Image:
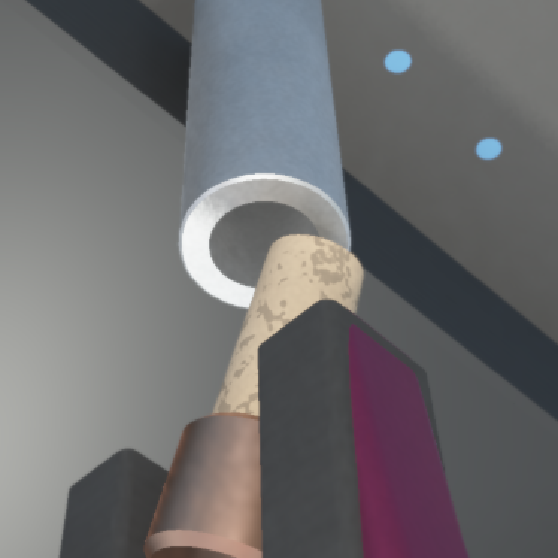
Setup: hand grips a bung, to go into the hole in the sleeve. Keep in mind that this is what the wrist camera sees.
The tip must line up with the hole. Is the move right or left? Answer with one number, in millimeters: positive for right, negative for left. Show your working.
Tip at (315, 265), hole at (264, 246)
Gap along the axis ≈ 2.3 mm
Pushed straight in, it lands at (314, 253)
Its miss has a component of 49.4 px right
Scale that way ≈ 8.47 px/mm
Offset = 49.4 / 8.47 = 5.8 mm
Answer: -5.8
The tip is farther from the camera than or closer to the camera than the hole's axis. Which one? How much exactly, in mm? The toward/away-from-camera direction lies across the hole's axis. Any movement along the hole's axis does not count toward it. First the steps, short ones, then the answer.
Tip at (315, 265), hole at (264, 246)
Gap along the axis ≈ 2.3 mm
Pushed straight in, it lands at (314, 253)
Its miss has a component of 9.2 px farther from the camera
Scale that way ≈ 6.67 px/mm
Offset = 9.2 / 6.67 = 1.4 mm
Answer: 1.4 mm farther
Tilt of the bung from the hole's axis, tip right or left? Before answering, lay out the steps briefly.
Tip at (315, 265)
30 mm back along its center line: (246, 508)
If it were straight, that would be at (332, 472)
The difference has a component of 88.1 px left
At about 10.27 px/mm, that's 88.1 / 10.27 = 8.6 mm
Its rear end leans asin(8.6 / 30) = 17° that way, so its tip points right
Answer: right
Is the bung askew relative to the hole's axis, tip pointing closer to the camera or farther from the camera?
closer
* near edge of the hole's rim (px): (261, 201)
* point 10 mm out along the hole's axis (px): (265, 303)
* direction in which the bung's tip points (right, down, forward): [0.30, -0.67, 0.68]
